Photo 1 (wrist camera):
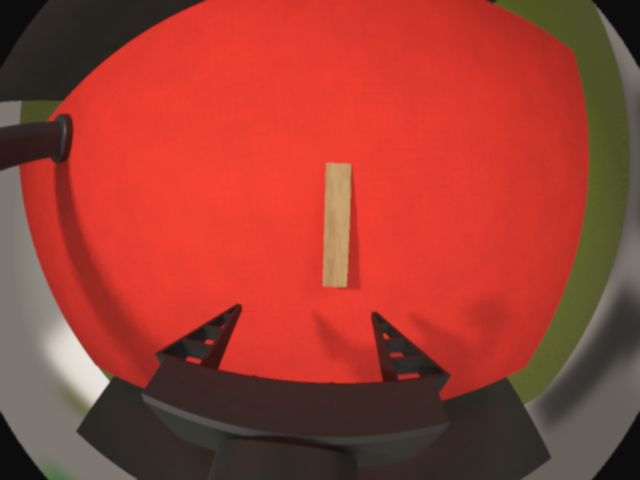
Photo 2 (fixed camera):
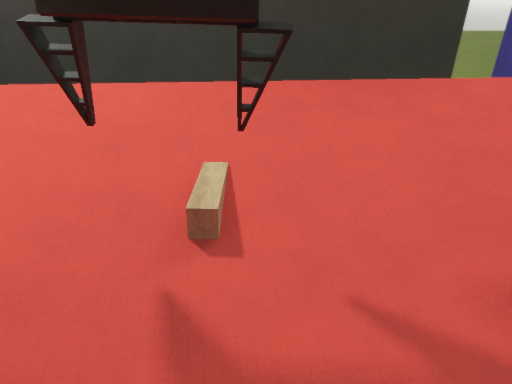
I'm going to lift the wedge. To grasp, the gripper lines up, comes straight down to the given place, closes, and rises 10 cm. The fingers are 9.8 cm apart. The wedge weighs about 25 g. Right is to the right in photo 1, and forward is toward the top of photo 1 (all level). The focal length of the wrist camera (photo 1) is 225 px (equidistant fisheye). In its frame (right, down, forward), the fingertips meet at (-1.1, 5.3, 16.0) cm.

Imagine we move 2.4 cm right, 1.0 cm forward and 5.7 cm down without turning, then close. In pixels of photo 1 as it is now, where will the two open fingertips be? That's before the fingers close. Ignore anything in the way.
(283, 263) and (386, 268)

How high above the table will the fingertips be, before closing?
2.8 cm

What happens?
The fingers miss it, and close on air.

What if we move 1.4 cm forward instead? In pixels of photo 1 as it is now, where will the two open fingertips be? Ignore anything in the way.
(238, 291) and (373, 298)

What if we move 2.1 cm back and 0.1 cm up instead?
(246, 327) and (368, 335)

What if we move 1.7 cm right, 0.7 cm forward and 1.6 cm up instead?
(256, 314) and (400, 319)

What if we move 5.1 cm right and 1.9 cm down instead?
(309, 296) and (423, 297)

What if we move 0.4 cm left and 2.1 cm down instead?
(245, 291) and (362, 298)

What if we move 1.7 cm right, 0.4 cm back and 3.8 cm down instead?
(273, 286) and (381, 291)

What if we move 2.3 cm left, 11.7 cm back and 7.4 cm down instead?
(259, 341) and (333, 347)

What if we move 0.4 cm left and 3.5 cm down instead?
(250, 283) and (360, 289)
